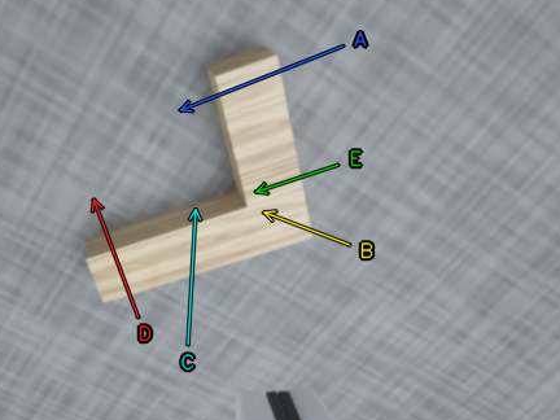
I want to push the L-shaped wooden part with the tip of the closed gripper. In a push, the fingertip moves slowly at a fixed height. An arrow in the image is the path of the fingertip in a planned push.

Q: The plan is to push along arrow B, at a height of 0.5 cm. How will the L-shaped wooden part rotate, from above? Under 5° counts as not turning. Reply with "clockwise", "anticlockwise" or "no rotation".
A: no rotation

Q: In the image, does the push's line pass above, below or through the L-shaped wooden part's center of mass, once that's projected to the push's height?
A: Through it

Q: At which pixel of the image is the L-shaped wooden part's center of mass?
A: (216, 200)

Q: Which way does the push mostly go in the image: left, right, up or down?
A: left

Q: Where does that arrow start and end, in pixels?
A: From (349, 244) to (264, 212)
